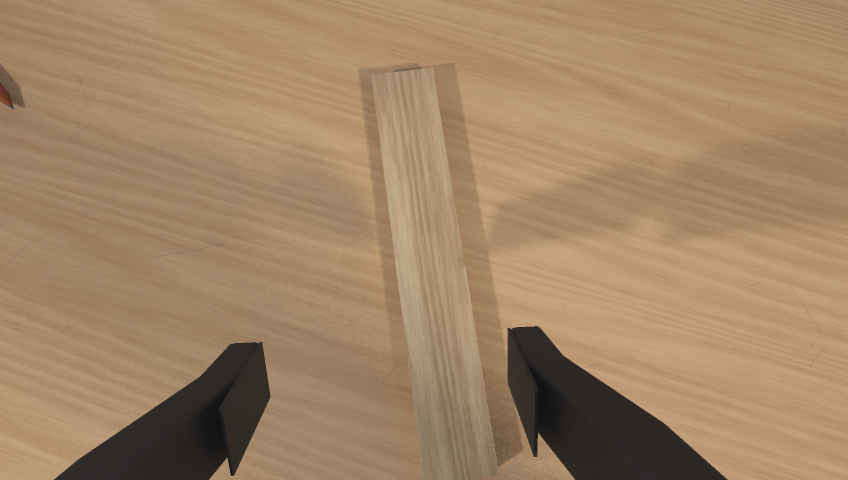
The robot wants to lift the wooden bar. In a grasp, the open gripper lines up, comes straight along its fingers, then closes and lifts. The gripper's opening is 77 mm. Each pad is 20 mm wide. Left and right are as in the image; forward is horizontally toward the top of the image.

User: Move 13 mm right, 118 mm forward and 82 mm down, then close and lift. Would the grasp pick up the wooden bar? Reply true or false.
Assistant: true

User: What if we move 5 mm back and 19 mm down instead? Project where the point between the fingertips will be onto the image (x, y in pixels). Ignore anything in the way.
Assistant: (390, 376)

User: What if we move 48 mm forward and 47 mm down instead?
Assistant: (396, 249)
